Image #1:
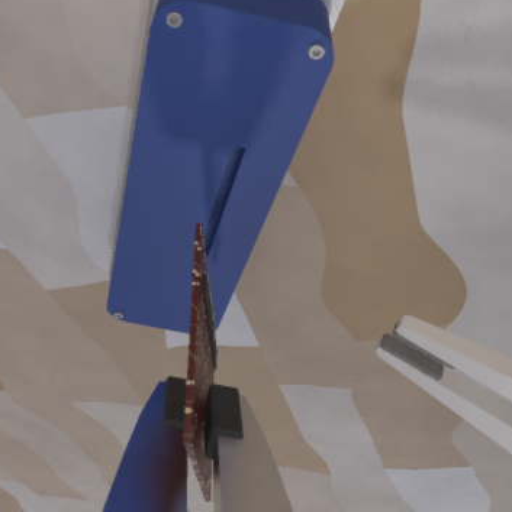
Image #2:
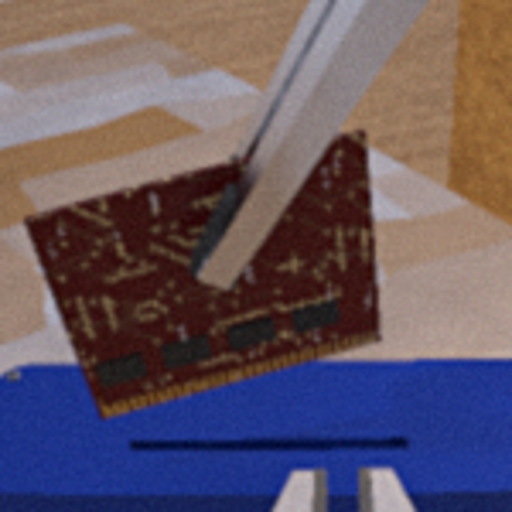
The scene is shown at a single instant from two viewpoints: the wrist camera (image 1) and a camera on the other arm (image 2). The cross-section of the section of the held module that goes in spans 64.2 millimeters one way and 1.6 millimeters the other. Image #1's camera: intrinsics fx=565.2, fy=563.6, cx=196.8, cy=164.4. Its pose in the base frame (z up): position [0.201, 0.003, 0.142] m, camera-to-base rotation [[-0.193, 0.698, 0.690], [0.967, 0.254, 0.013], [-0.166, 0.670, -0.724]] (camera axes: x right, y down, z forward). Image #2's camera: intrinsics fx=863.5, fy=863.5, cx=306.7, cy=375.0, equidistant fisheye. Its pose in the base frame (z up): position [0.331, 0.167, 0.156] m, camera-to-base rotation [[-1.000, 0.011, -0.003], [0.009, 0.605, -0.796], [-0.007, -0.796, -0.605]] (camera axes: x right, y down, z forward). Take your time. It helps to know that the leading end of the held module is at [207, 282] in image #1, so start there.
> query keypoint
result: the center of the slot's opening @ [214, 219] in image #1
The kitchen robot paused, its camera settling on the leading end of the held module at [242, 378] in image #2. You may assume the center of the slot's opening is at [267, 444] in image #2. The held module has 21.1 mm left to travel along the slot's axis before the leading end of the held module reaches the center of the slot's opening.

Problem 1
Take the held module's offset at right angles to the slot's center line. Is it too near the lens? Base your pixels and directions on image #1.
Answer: No

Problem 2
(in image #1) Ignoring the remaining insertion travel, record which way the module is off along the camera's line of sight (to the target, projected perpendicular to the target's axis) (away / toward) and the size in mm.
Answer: Away, 5 mm

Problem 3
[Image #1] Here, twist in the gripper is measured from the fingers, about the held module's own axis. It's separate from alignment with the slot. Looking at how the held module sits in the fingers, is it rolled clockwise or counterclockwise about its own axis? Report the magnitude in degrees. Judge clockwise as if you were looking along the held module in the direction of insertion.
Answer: Counterclockwise, 14°

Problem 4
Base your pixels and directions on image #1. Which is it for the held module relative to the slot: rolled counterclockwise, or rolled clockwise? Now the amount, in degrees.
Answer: Counterclockwise, 15°

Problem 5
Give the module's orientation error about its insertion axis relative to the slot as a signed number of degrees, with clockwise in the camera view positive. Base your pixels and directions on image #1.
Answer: -15°

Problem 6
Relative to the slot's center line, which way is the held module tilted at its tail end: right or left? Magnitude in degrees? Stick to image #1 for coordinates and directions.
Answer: Right, 3°

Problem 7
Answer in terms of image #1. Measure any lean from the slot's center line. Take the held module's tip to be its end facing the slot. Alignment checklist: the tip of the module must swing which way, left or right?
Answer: right

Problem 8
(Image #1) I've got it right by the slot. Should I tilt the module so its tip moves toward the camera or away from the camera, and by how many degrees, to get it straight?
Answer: Tip away from the camera, 6°

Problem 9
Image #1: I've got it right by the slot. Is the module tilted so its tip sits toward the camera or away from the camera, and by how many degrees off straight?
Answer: Tip toward the camera, 6°
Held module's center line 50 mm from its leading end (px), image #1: [199, 462]
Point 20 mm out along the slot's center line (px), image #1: [210, 269]
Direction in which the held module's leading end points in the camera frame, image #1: [0.05, -0.77, 0.64]
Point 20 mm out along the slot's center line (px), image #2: [264, 381]
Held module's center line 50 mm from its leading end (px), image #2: [198, 186]
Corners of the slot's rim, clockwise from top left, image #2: [130, 439], [407, 437], [408, 448], [128, 450]
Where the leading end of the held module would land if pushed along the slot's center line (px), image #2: [247, 445]
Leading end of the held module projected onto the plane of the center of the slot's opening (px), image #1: [212, 229]

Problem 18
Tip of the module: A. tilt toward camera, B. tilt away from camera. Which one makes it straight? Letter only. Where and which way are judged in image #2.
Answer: A
